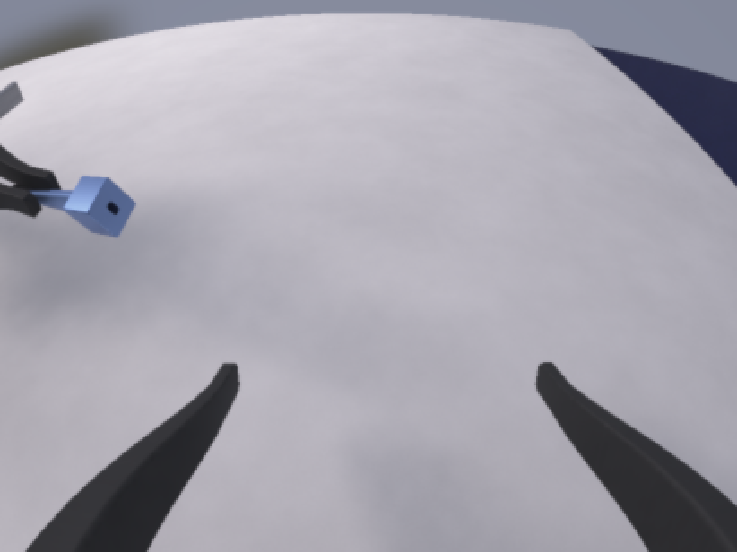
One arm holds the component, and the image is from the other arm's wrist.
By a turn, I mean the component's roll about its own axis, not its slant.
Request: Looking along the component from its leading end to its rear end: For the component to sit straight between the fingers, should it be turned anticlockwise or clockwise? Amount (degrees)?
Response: 18° clockwise
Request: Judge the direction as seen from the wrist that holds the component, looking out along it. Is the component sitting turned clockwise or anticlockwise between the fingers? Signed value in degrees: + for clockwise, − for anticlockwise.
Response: 18
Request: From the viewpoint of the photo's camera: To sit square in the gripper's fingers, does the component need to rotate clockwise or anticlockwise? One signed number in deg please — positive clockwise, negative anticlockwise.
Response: 18
